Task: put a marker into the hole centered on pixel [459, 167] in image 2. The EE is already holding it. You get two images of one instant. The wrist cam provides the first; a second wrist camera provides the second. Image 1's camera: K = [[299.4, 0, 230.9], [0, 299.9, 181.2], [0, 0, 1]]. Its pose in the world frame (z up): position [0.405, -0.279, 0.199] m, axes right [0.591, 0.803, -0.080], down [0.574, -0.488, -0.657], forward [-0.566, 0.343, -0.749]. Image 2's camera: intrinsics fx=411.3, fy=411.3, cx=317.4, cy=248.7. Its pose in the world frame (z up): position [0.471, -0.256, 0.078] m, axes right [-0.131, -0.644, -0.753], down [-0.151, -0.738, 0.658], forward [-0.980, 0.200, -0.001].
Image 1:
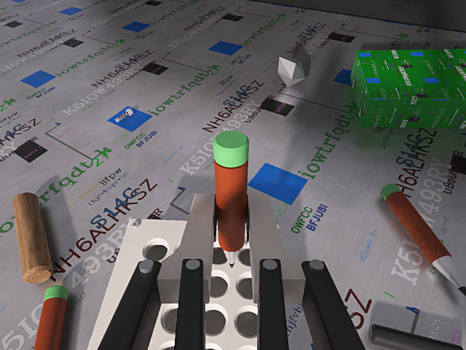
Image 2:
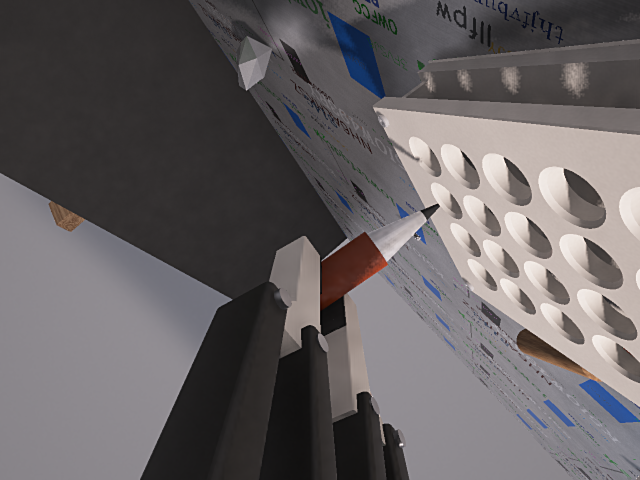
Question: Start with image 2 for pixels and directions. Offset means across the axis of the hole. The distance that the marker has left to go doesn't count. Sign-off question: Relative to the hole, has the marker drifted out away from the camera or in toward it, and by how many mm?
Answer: Out away from the camera, 12 mm

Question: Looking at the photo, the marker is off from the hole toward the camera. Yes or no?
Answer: No

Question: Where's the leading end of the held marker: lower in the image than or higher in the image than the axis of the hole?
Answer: Lower

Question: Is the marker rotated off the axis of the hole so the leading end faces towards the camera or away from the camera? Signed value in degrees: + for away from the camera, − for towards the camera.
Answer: -5

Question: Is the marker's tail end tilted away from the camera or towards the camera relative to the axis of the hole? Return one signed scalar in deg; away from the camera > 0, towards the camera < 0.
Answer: 5

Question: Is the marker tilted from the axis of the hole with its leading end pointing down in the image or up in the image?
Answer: Down

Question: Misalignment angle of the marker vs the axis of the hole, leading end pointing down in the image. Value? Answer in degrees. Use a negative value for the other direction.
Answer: 3
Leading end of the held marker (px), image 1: [231, 266]
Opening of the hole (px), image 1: [249, 285]
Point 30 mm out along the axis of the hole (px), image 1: [252, 261]
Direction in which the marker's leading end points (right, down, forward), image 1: [0.00, 0.73, 0.69]
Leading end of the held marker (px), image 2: [438, 205]
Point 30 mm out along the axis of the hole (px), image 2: [381, 226]
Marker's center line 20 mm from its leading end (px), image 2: [388, 239]
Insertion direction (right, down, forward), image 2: [0.80, -0.60, 0.04]
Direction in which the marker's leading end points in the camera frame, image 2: [0.82, -0.57, -0.05]
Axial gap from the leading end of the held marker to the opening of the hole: 8 mm
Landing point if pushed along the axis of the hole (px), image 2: [458, 189]
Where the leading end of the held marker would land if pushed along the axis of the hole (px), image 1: [231, 272]
